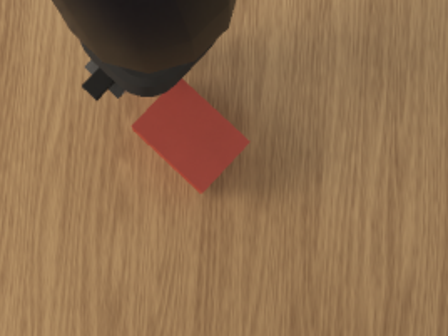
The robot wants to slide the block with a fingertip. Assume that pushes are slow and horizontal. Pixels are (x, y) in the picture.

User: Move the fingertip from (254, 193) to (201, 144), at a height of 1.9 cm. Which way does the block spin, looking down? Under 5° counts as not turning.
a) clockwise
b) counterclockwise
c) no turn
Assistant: c
